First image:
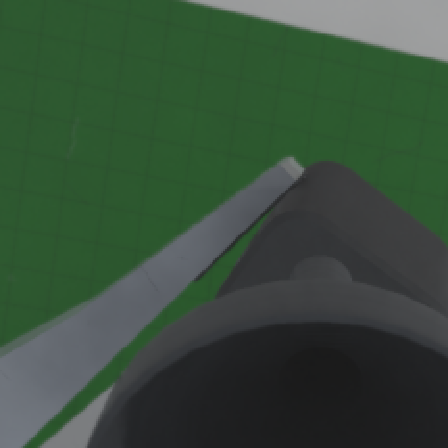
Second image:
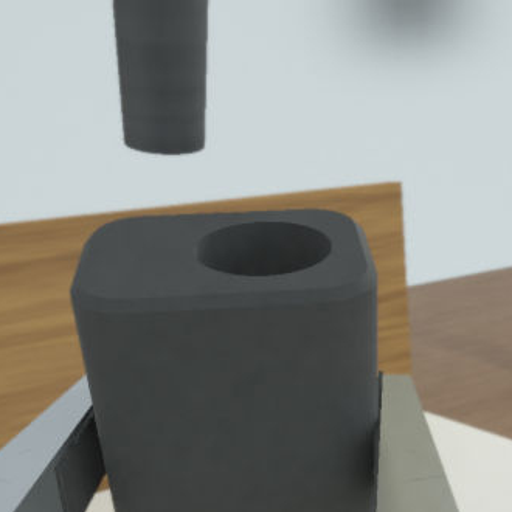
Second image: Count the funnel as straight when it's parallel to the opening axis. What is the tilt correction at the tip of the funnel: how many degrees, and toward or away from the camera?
2° away from the camera

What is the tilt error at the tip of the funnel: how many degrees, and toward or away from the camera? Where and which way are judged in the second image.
2° toward the camera

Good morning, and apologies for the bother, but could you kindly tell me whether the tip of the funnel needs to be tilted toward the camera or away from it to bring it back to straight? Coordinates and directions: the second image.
Away

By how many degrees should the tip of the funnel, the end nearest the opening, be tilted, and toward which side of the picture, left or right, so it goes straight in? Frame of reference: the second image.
6° to the right

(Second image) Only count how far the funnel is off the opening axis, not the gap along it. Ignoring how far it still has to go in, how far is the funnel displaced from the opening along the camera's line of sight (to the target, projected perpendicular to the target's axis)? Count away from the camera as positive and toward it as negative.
+8.2 mm

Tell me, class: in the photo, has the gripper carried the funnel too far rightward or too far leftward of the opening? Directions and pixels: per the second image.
It has carried it too far leftward.
